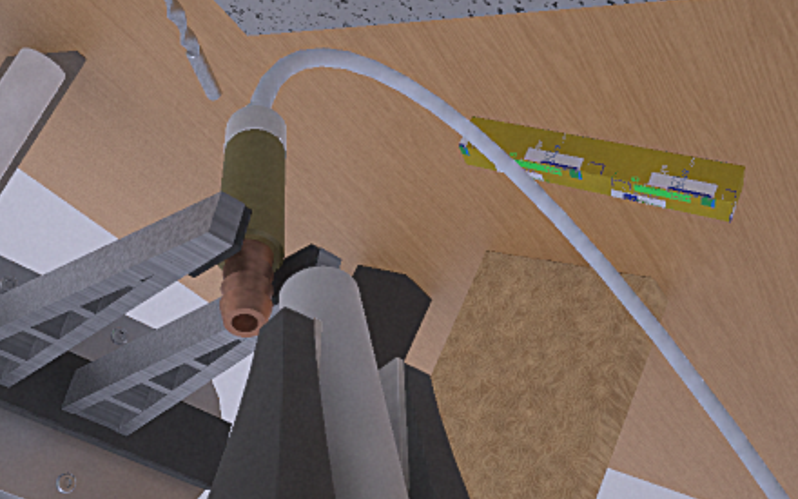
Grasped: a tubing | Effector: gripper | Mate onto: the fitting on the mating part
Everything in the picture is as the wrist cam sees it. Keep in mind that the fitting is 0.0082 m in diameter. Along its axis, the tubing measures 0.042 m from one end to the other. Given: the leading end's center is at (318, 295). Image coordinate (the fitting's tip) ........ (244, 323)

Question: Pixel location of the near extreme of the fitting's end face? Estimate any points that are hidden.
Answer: (244, 308)
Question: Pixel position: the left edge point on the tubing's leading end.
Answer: (278, 297)
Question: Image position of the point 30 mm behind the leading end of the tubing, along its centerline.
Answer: (350, 473)
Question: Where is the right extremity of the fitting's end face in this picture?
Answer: (266, 323)
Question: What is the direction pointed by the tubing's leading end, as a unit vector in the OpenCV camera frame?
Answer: [-0.06, -0.60, 0.80]
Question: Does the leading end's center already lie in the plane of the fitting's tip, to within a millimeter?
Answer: yes
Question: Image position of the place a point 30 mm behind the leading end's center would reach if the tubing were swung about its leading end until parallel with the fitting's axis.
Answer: (325, 485)
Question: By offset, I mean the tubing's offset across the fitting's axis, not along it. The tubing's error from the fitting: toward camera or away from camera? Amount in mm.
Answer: Toward camera, 6.8 mm.
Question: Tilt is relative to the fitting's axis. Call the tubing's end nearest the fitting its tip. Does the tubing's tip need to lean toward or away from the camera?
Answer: It needs to lean toward the camera.
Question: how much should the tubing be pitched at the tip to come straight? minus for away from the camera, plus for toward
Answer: +4°
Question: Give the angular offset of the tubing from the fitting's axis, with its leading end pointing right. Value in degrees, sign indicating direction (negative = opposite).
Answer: -5
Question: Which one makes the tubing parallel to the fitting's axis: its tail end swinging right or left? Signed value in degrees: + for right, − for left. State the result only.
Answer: -5
